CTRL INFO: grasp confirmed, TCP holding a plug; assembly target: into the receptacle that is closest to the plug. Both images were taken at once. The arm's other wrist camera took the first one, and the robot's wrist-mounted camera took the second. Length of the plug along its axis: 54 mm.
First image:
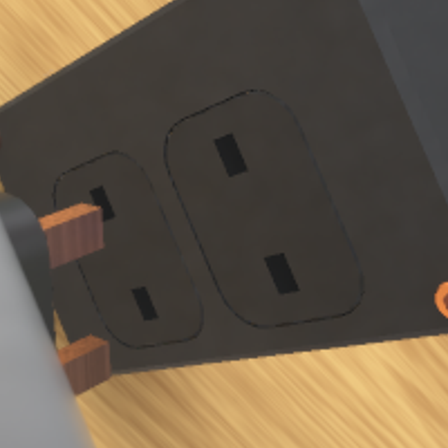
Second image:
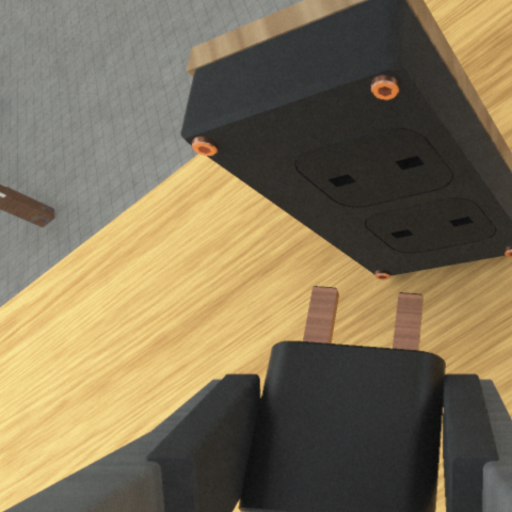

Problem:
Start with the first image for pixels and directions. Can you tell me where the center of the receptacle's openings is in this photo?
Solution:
(255, 214)

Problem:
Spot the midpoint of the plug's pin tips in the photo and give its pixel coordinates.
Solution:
(99, 291)

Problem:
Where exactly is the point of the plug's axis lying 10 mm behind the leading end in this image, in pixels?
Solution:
(51, 312)

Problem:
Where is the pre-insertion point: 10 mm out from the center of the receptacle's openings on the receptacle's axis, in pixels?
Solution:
(216, 234)

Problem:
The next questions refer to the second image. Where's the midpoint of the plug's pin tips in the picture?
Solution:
(368, 292)

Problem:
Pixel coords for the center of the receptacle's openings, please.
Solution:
(375, 172)

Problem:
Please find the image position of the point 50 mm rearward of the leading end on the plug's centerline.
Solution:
(340, 500)

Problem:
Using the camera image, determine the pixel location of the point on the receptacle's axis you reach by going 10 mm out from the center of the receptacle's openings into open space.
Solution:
(373, 202)

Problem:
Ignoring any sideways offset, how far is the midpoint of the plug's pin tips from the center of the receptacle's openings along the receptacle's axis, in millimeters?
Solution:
36.4 mm

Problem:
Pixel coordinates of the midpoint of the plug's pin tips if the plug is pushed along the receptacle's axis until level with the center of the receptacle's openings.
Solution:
(375, 172)

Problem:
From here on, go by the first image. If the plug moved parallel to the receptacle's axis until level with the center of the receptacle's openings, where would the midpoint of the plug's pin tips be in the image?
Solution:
(256, 214)

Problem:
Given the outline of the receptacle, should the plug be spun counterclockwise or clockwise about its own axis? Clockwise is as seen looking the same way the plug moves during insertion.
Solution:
counterclockwise

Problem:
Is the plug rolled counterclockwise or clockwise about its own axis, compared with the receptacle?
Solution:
clockwise

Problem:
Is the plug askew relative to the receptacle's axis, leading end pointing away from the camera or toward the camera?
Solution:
away

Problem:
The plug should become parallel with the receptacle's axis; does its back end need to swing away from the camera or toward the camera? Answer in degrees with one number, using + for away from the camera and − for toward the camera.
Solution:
4.5

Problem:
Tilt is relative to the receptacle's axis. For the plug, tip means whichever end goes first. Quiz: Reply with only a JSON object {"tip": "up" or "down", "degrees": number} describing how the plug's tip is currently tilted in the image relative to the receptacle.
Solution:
{"tip": "down", "degrees": 1.8}

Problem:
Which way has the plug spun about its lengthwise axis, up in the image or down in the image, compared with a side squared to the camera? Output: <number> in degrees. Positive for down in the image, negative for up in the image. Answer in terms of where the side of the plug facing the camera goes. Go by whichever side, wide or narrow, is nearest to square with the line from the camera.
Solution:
31.0

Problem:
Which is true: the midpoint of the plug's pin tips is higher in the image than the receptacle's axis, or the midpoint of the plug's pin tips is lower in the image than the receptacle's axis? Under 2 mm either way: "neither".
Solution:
neither
